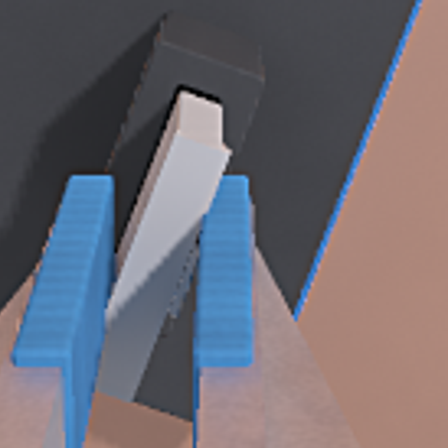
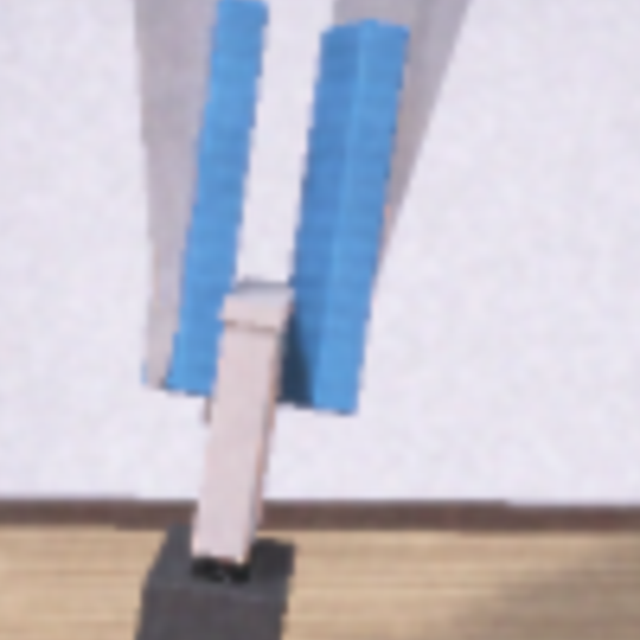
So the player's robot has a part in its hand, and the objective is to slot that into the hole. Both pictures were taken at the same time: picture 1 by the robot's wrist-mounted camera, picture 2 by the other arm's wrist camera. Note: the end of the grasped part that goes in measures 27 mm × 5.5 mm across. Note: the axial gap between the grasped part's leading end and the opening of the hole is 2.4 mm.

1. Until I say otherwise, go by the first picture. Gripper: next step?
It's lined up and straight, so push it straight in.
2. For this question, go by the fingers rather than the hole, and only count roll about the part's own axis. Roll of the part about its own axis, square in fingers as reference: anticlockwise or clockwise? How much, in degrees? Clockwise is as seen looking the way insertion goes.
21 deg clockwise
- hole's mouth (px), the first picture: (162, 192)
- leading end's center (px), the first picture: (162, 198)
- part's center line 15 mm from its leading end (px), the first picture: (157, 237)
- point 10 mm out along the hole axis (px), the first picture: (158, 216)
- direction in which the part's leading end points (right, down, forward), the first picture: [-0.02, -0.09, 1.00]
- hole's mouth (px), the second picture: (225, 559)
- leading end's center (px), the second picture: (227, 536)
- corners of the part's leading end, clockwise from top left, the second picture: (211, 512), (260, 519), (244, 563), (190, 554)
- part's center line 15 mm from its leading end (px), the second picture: (248, 394)
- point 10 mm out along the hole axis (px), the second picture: (239, 465)
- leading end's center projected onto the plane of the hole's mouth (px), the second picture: (223, 558)
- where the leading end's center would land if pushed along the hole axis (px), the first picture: (163, 192)
